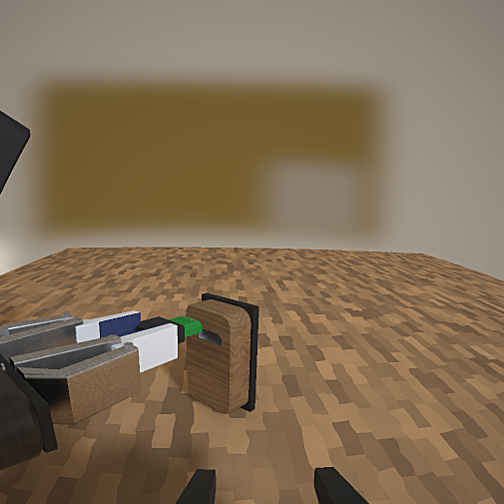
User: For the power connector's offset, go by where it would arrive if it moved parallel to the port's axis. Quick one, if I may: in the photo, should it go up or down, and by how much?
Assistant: Down, 12.8 mm
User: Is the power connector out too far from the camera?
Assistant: Yes
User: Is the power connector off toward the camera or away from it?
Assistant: away
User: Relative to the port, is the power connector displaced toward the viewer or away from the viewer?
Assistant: Away from the viewer
